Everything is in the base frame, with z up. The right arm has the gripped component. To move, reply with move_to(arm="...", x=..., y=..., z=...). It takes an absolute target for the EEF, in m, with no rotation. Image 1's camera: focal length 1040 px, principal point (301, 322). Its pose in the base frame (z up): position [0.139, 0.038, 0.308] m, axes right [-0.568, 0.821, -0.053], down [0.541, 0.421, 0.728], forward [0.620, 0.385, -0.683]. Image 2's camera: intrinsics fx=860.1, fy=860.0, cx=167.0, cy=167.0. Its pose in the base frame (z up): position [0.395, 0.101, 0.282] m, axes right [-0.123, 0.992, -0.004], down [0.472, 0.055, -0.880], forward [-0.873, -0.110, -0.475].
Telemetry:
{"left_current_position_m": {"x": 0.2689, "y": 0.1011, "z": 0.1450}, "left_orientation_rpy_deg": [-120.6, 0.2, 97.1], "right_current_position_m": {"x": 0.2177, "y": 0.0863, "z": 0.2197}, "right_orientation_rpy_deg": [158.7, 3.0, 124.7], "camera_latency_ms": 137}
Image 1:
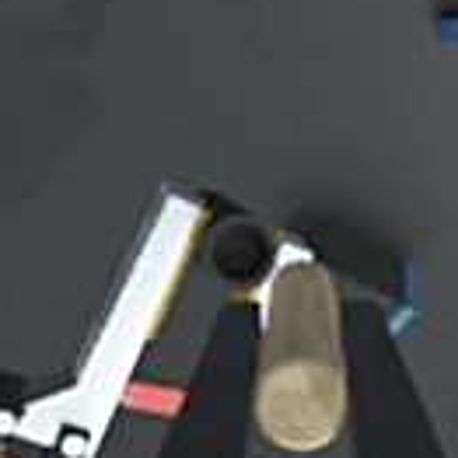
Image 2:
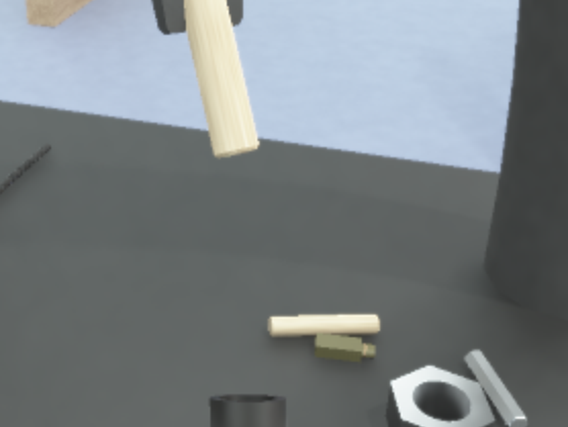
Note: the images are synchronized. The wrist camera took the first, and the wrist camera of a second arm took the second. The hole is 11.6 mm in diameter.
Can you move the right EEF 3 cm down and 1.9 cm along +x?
move_to(arm="right", x=0.2367, y=0.0863, z=0.1897)
